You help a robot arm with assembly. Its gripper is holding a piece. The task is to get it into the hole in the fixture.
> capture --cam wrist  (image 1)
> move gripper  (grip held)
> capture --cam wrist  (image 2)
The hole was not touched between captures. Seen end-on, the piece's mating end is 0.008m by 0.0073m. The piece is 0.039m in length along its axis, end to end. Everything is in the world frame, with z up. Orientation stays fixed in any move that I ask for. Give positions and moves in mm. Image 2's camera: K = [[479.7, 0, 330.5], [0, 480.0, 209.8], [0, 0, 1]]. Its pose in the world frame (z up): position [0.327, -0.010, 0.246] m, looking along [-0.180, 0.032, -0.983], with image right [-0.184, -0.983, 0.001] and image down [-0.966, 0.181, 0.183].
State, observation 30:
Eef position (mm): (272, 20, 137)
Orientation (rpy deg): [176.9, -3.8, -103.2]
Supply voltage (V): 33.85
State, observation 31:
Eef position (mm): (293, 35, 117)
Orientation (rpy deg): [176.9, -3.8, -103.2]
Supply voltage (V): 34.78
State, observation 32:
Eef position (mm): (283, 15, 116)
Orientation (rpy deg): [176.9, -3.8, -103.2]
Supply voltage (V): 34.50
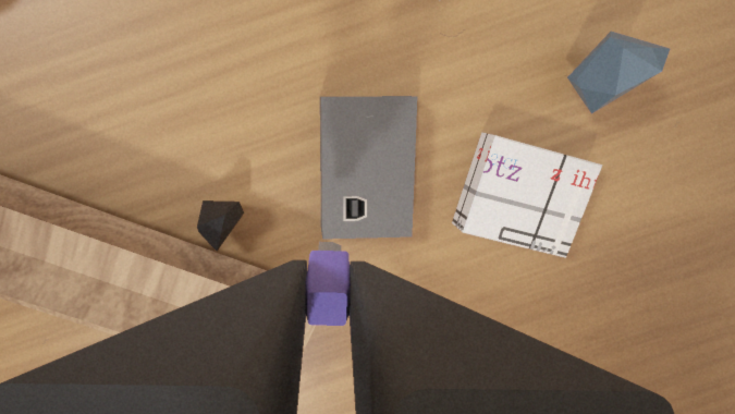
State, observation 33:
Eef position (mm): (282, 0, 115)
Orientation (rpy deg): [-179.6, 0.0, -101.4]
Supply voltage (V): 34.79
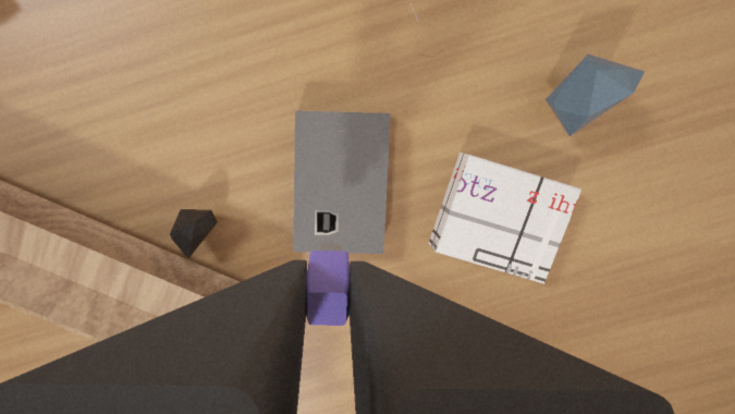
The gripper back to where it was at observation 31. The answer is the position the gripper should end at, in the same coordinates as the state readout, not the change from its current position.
(293, 35, 117)

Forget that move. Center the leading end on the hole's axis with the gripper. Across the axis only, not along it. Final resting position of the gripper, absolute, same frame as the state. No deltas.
(286, 1, 115)
